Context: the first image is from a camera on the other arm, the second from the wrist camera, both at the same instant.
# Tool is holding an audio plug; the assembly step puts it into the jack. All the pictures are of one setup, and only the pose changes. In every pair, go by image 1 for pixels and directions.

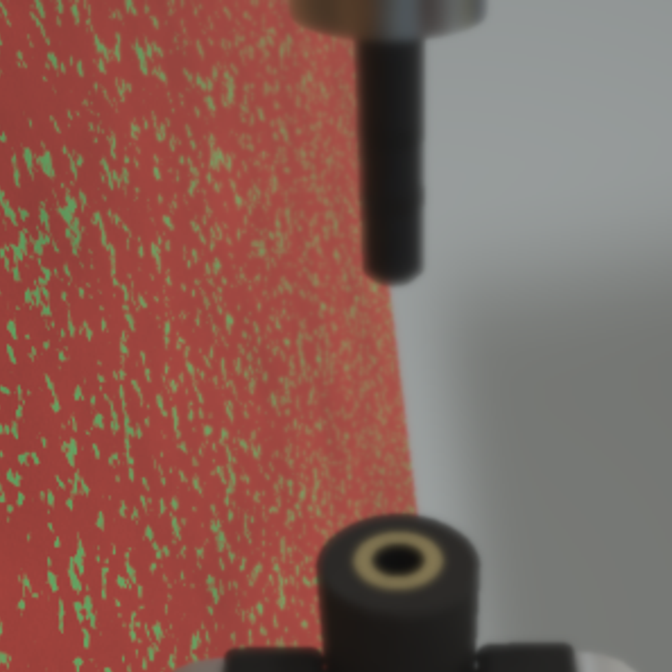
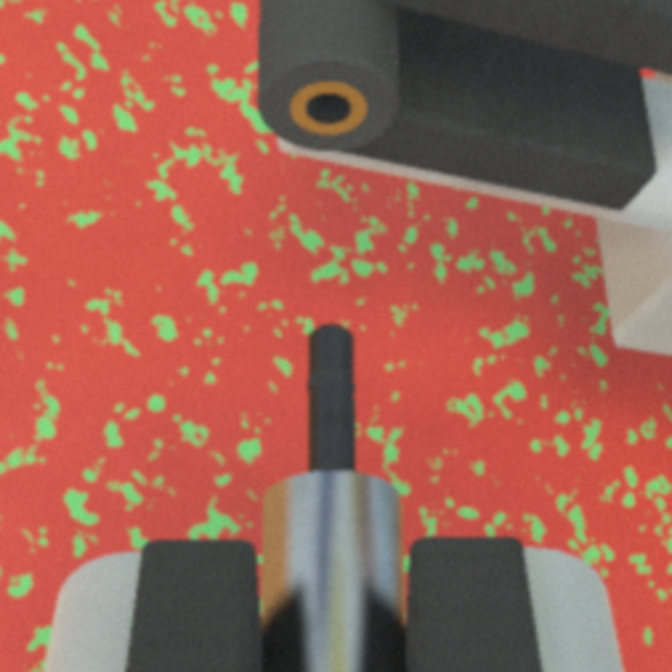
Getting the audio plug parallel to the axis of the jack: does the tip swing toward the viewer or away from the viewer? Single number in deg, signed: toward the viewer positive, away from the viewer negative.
0.0
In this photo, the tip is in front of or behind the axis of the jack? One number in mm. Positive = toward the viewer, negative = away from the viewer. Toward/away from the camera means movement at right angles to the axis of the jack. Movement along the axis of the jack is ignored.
0.0
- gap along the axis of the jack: 21.5 mm

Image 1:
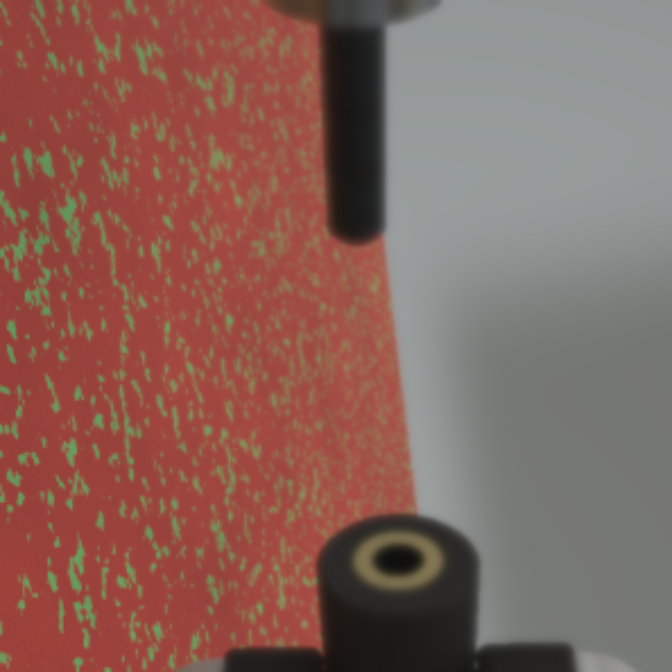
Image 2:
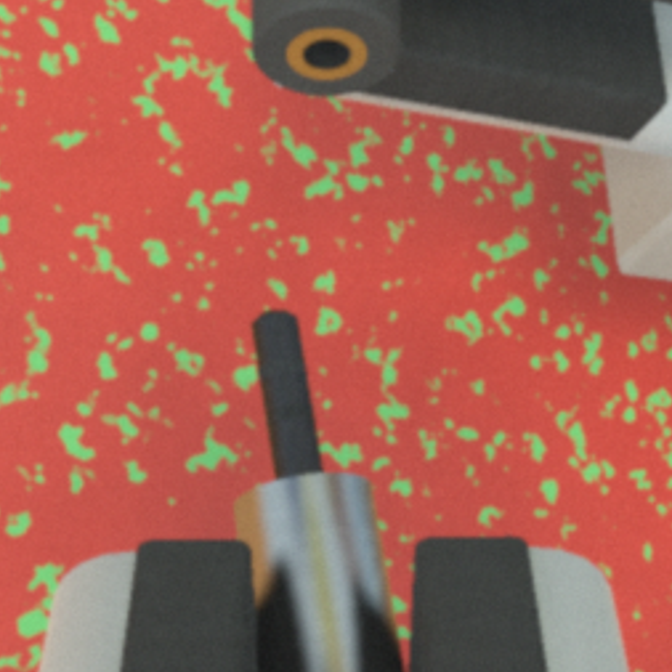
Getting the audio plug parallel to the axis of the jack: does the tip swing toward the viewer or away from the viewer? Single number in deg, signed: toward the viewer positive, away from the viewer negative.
7.8
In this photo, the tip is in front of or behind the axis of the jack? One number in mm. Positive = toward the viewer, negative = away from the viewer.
-4.0
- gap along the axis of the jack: 22.2 mm

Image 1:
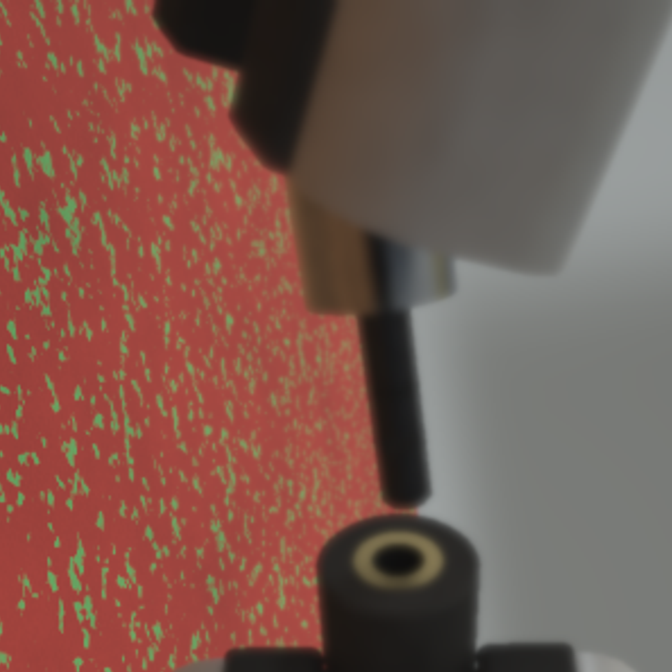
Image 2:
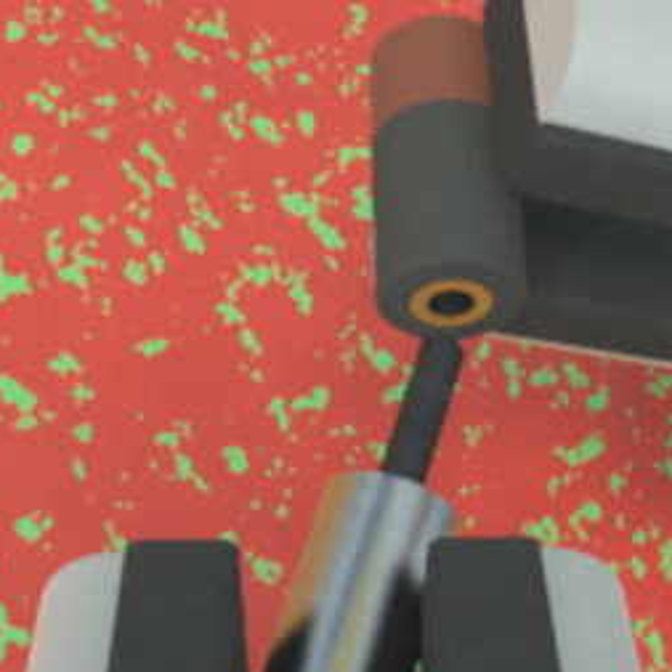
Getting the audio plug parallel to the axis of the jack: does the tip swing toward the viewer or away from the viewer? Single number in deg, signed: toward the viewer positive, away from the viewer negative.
-16.7
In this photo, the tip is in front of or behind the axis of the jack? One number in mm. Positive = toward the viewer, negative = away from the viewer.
-1.1
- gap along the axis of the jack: 4.2 mm

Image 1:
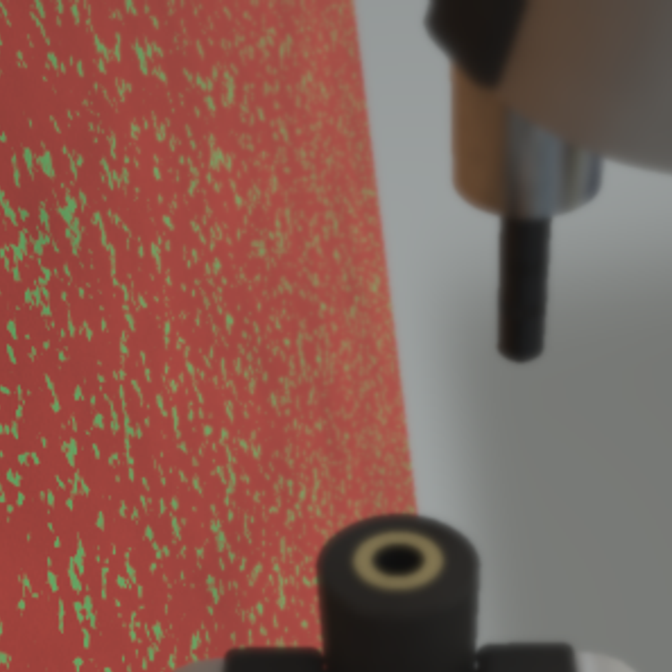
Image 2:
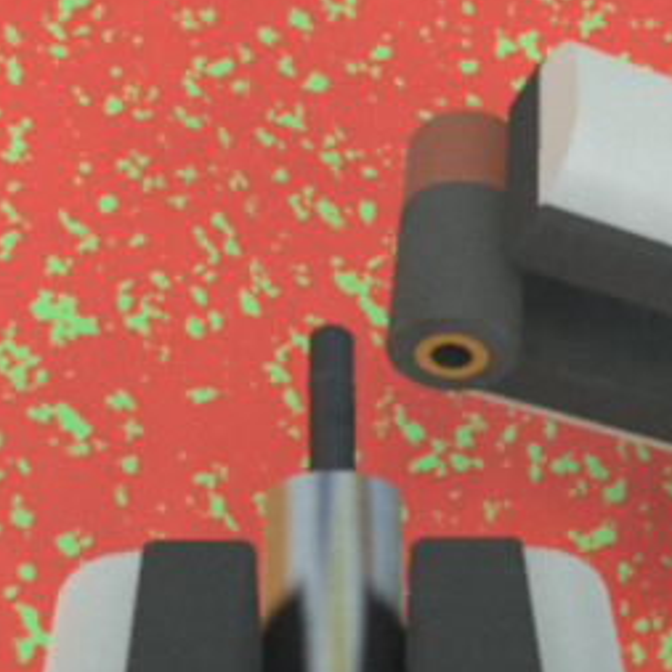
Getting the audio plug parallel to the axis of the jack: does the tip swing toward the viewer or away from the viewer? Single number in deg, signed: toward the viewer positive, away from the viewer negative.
8.1
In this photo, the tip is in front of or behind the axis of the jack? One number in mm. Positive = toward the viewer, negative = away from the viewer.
-14.3
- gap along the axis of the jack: 8.7 mm

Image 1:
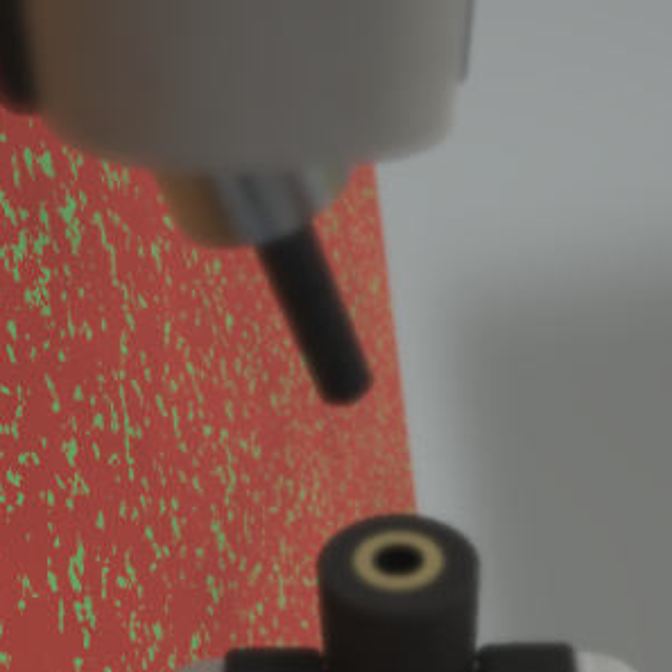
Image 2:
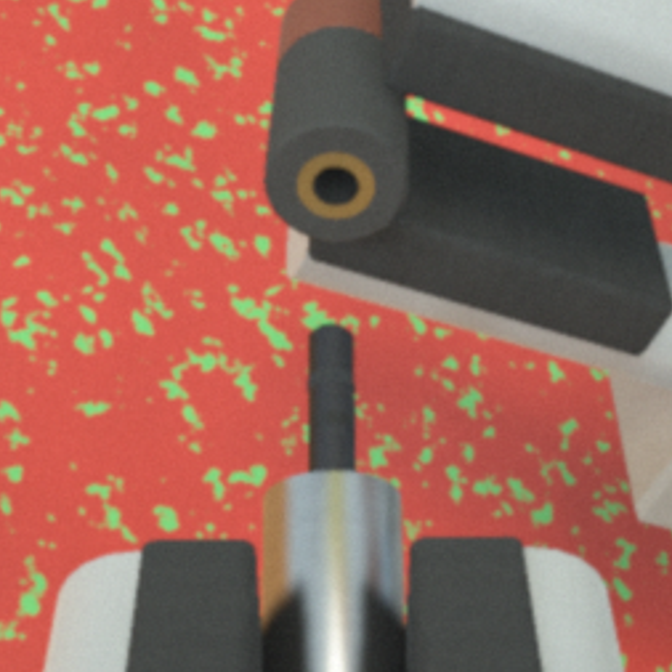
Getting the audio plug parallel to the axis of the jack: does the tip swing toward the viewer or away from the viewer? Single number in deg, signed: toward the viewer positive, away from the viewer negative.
8.0
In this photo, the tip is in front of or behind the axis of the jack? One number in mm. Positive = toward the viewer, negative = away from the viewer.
1.0
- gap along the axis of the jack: 14.4 mm
